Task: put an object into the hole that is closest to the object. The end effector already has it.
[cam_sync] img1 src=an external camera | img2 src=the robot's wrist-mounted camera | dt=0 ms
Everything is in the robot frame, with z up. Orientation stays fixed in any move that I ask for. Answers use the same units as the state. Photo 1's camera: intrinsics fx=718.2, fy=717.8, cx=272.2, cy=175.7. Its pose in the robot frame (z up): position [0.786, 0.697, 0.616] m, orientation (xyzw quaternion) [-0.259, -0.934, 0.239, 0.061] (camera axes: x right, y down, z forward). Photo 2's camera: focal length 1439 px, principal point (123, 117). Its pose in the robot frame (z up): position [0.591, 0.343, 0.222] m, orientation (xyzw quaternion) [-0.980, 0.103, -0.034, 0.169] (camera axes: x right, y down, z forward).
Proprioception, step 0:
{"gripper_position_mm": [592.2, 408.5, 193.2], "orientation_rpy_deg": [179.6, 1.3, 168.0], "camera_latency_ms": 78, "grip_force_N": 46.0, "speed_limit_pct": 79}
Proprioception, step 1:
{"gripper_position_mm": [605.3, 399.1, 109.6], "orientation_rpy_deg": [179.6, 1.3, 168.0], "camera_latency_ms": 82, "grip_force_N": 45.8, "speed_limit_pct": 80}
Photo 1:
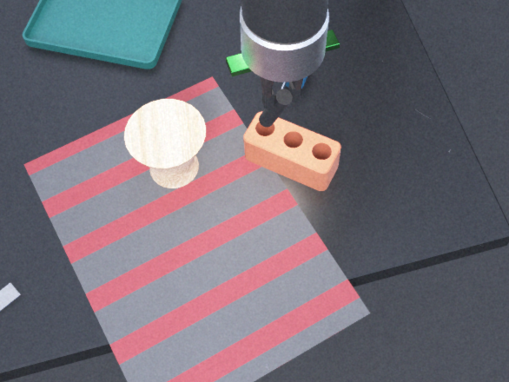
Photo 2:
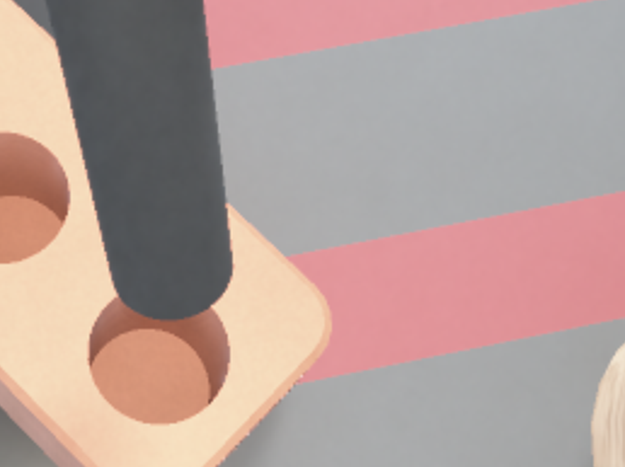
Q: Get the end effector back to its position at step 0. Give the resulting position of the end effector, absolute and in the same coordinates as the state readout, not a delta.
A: [592.2, 408.5, 193.2]

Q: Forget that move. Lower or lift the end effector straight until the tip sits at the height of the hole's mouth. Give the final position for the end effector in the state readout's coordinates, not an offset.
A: [605.3, 399.1, 86.7]

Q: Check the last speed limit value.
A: 80%
